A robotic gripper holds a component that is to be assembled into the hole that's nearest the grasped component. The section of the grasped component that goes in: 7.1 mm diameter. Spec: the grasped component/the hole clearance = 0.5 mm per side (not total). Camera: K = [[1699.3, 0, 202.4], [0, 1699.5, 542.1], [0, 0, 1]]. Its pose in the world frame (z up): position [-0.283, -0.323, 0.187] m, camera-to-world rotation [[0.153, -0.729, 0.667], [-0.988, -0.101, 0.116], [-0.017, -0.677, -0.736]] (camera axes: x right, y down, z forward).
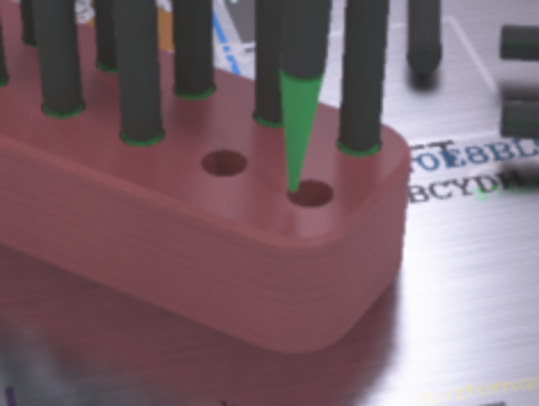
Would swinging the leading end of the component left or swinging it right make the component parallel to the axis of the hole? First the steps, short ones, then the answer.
Leading end at (292, 188)
30 mm back along its center line: (306, 27)
If it were straight, that would be at (296, 26)
The difference has a component of 9.4 px right
At about 6.54 px/mm, that's 9.4 / 6.54 = 1.4 mm
Its top leans asin(1.4 / 30) = 3° that way, so its leading end points left
So: Right

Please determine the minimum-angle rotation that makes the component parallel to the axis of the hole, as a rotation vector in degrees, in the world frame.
[-3, 0, 0]

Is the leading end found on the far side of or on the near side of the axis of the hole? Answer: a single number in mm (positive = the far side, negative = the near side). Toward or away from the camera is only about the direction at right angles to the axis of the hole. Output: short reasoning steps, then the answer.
Leading end at (292, 188), hole at (310, 193)
Gap along the axis ≈ 2.8 mm
Pushed straight in, it lands at (292, 202)
Its miss has a component of 9.5 px to the near side
Scale that way ≈ 3.57 px/mm
Offset = 9.5 / 3.57 = 2.7 mm
So: -2.7

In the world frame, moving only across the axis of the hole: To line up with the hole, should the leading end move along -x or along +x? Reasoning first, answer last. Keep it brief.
Move right ≈ 2.9 mm, along [0.10, -1.00, 0.00]
Move to the far side ≈ 2.7 mm, along [1.00, 0.10, 0.00]
x: 2.9 × 0.1 + 2.7 × 1.0 = 3.0 mm
So: +x

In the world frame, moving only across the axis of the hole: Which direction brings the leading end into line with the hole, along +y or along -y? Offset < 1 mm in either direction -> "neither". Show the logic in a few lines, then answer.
Move right ≈ 2.9 mm, along [0.10, -1.00, 0.00]
Move to the far side ≈ 2.7 mm, along [1.00, 0.10, 0.00]
y: 2.9 × -1.0 + 2.7 × 0.1 = -2.6 mm
So: -y

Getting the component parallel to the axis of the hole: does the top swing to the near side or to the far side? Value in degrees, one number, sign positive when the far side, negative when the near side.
1

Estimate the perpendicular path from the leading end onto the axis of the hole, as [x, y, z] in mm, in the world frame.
[2.9, -2.7, 0.0]
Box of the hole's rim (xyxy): [286, 179, 334, 207]
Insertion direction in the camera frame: [0.02, 0.68, 0.74]
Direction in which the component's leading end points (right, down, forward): [-0.03, 0.67, 0.74]
